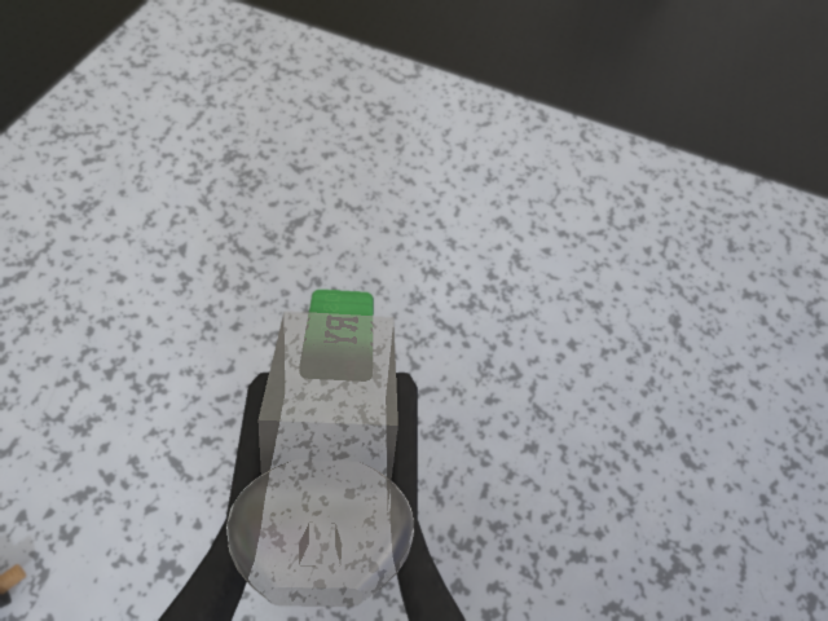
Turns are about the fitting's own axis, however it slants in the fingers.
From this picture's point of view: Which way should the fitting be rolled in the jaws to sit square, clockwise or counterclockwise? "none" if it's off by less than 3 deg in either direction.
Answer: counterclockwise

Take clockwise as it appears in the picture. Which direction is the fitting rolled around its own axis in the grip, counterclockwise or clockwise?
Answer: clockwise

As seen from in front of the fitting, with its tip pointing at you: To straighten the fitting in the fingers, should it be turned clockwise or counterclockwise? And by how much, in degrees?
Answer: clockwise, 6 deg

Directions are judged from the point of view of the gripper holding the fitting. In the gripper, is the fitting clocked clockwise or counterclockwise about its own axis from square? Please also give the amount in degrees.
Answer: clockwise, 6 deg
